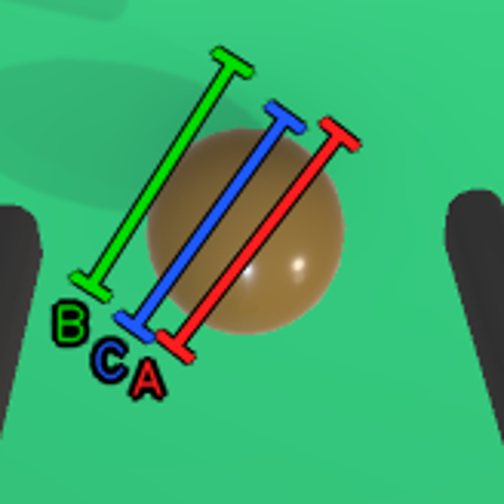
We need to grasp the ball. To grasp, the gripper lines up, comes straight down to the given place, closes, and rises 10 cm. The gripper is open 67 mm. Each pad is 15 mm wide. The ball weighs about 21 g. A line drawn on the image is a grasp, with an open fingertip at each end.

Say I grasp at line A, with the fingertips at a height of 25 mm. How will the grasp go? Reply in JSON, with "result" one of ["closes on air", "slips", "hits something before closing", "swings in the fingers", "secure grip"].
{"result": "secure grip"}
